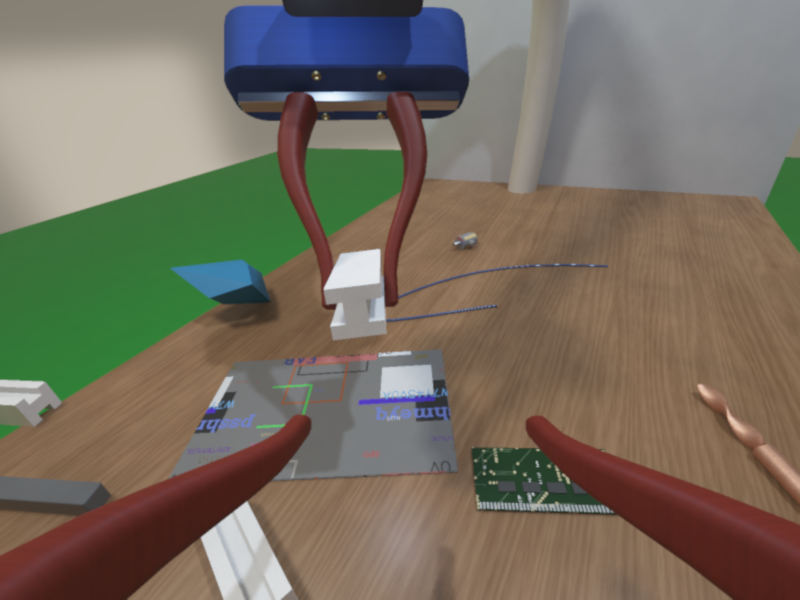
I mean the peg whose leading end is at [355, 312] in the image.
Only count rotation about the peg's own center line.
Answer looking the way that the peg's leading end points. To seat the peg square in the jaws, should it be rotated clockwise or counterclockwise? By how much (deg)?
counterclockwise, 5.0°
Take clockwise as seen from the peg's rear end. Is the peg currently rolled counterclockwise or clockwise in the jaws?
clockwise
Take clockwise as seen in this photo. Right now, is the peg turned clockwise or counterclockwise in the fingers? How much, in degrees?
counterclockwise, 5.0°
